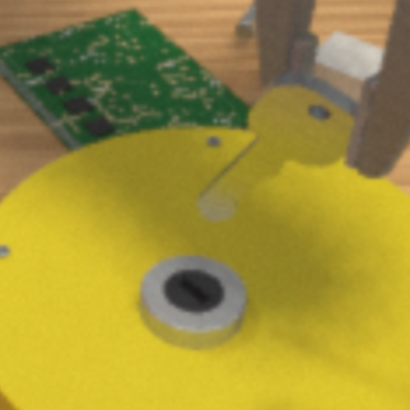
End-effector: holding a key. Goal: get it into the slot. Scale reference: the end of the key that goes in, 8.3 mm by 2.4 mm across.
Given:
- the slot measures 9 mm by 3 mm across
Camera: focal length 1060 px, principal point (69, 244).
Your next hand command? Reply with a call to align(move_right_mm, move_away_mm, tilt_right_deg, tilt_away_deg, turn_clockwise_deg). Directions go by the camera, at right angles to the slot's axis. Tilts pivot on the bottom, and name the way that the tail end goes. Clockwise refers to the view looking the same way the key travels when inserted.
align(-0.9, -1.1, -22, 20, 30)

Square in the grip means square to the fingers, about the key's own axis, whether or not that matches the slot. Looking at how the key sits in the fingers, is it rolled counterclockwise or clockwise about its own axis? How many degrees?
Unclear from this view: somewhere between 6° counterclockwise and 38° counterclockwise. A closer look or another angle would help.
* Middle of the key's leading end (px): (208, 213)
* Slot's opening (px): (193, 290)
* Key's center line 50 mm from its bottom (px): (329, 98)
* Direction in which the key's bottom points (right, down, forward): [-0.32, 0.38, 0.87]
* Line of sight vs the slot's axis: 45°
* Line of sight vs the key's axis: 36°
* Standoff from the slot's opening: 22.9 mm
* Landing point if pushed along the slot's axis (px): (198, 288)
